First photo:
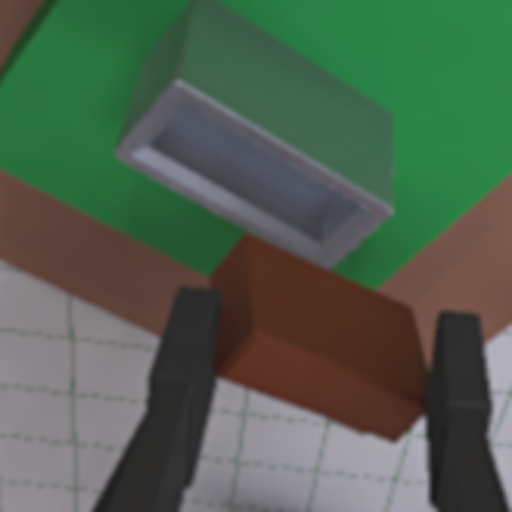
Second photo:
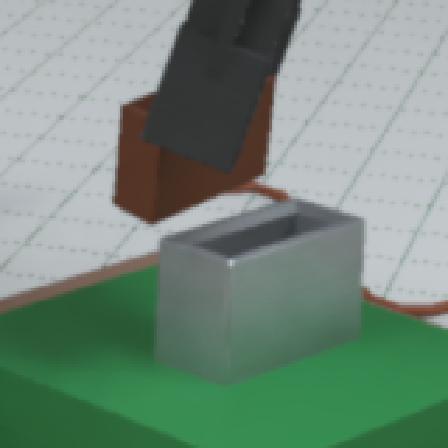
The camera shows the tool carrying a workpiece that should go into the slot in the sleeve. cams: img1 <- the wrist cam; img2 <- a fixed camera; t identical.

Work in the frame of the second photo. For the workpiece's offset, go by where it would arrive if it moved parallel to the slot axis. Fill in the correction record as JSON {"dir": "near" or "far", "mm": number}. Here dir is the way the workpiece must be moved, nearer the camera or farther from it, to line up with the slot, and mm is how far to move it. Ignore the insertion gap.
{"dir": "far", "mm": 10.0}
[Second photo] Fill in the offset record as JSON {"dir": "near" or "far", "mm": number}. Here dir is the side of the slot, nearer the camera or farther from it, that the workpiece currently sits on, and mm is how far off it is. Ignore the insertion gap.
{"dir": "near", "mm": 10.0}
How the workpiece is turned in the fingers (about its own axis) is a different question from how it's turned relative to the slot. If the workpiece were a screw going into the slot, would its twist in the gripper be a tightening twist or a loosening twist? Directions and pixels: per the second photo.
It would be a tightening twist of 31 degrees.
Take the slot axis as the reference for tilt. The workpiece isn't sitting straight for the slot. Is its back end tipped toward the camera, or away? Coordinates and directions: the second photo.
Toward
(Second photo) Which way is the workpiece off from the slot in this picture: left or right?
left
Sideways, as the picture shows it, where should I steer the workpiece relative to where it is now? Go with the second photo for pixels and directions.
Further right
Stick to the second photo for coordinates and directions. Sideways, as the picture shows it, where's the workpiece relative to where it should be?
Too far left
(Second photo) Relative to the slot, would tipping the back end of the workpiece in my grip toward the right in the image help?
No
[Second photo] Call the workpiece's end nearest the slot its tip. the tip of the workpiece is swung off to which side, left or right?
left
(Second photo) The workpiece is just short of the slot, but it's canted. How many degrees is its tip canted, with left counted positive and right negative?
+3°
